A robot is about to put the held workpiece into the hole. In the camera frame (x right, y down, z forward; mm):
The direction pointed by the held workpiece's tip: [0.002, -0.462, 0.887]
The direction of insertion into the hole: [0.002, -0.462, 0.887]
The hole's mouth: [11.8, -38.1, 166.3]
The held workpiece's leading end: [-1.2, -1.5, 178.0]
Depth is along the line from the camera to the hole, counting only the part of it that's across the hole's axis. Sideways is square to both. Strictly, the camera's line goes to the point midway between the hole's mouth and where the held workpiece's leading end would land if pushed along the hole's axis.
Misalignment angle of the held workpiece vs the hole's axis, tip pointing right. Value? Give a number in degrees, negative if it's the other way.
0
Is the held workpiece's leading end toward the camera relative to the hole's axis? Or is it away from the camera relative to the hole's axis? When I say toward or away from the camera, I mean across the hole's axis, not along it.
Away
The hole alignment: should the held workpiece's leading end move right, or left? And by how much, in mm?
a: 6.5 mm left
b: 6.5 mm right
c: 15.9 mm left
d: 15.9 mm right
d
